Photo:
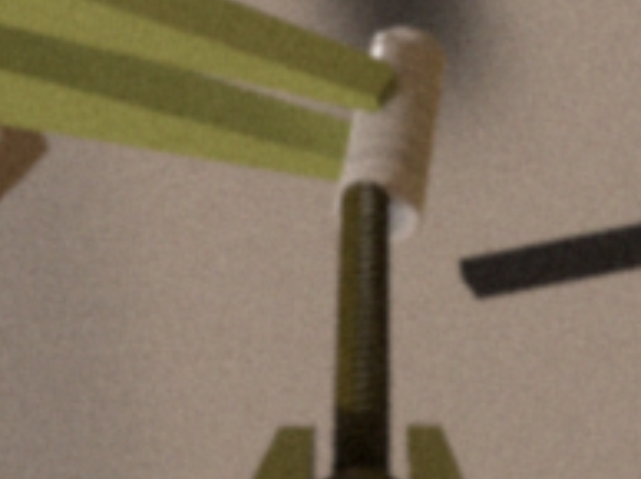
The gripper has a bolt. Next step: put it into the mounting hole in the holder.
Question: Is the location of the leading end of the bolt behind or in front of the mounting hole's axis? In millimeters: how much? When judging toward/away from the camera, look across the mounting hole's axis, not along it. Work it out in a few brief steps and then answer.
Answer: Tip at (365, 195), mounting hole at (378, 215)
Gap along the axis ≈ 4.1 mm
Pushed straight in, it lands at (370, 169)
Its miss has a component of 43.4 px toward the viewer
Scale that way ≈ 5.56 px/mm
Offset = 43.4 / 5.56 = 7.8 mm
So: In front, 7.8 mm

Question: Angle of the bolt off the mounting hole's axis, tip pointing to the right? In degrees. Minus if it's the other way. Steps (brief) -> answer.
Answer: Tip at (365, 195)
30 mm back along its center line: (361, 428)
If it were straight, that would be at (320, 423)
The difference has a component of 42.0 px to the right
At about 9.98 px/mm, that's 42.0 / 9.98 = 4.2 mm
Its tail end leans asin(4.2 / 30) = 8° that way, so its tip points to the left
So: -8
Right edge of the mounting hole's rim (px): (407, 221)
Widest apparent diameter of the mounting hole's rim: 60 px
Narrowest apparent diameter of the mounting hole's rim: 40 px
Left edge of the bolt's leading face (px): (341, 193)
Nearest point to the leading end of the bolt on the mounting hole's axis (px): (373, 241)
